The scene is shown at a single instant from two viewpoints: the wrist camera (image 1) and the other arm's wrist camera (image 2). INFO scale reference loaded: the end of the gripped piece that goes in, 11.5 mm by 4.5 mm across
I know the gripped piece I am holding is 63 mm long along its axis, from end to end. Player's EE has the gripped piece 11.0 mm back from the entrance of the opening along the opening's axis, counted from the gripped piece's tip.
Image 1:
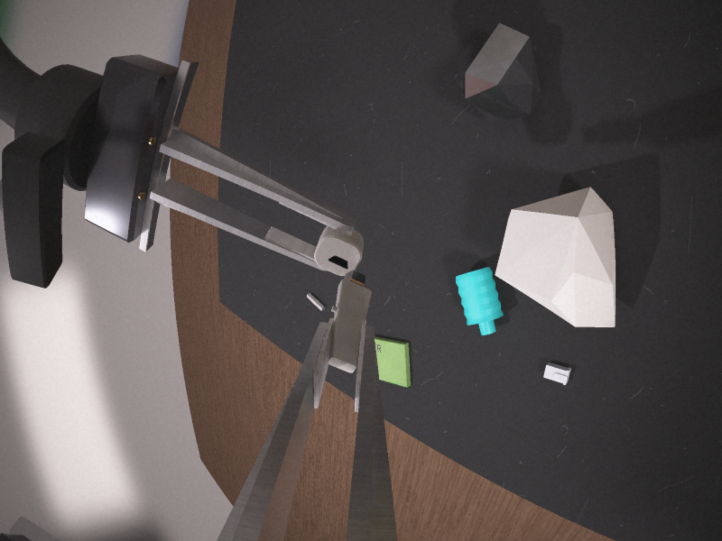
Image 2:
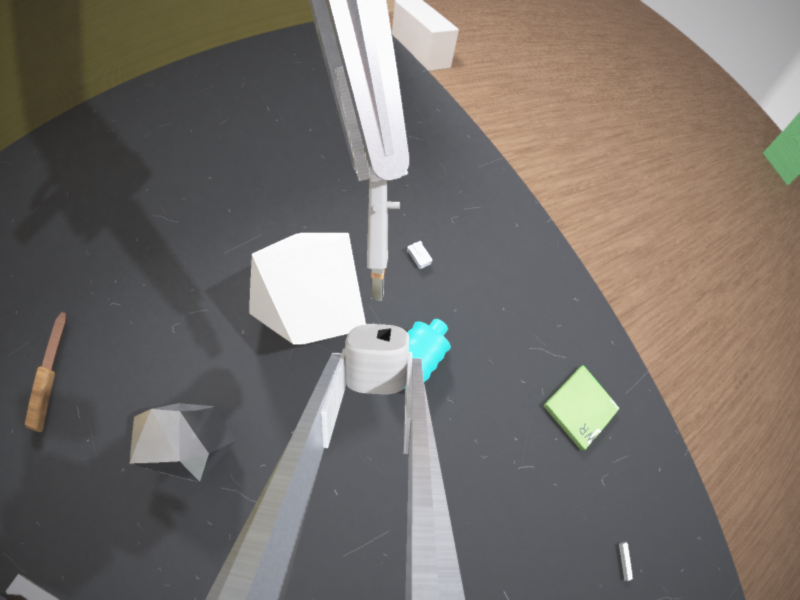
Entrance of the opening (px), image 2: [383, 334]
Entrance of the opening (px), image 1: [339, 261]
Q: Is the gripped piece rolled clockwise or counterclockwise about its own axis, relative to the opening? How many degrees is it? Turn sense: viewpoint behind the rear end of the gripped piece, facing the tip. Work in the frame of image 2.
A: 1 degree counterclockwise
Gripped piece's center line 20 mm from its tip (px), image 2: [377, 243]
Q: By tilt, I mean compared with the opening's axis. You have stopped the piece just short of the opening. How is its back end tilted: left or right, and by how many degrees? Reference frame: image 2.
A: Left, 2°
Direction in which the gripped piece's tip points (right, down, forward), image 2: [-0.02, 0.94, 0.35]
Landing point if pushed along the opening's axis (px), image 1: [358, 264]
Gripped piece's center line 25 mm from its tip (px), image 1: [352, 304]
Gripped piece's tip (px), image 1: [357, 275]
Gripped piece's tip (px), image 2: [377, 295]
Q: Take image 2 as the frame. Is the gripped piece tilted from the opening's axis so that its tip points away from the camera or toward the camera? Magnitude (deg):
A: 1 degree away
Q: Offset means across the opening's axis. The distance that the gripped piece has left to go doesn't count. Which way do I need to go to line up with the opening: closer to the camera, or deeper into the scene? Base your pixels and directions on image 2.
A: Closer to the camera.
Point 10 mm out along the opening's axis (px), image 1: [337, 271]
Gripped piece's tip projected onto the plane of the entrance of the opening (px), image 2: [376, 323]
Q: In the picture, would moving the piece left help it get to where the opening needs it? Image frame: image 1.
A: Yes
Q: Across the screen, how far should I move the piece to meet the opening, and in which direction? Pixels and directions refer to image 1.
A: 10.4 mm to the left
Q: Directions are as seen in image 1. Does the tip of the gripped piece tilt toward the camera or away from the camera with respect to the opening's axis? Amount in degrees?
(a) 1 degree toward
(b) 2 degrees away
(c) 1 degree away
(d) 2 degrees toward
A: b
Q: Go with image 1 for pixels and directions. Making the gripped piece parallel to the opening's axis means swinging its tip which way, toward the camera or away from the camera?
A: Toward
